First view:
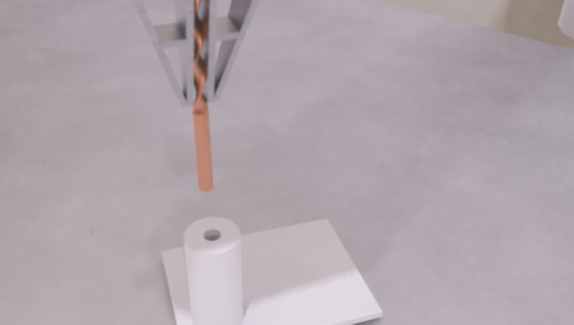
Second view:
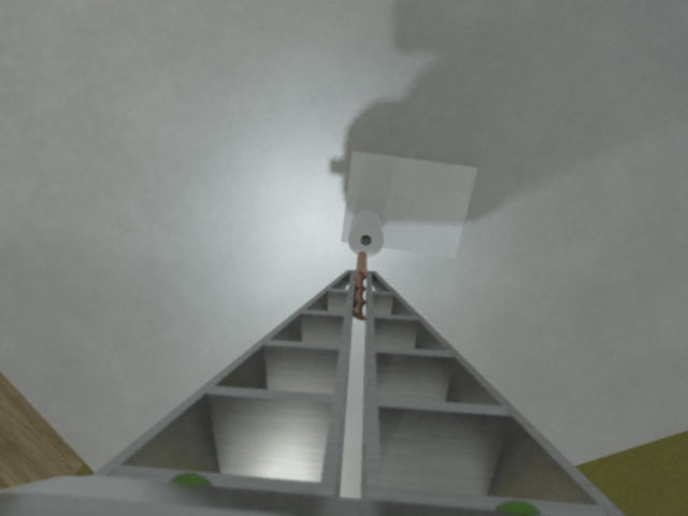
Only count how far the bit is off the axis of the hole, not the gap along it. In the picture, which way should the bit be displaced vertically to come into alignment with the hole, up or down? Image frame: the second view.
Up
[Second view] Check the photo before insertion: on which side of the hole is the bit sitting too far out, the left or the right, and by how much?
The left, 1.7 mm
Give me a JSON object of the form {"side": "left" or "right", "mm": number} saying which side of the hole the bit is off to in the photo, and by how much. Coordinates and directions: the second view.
{"side": "left", "mm": 1.7}
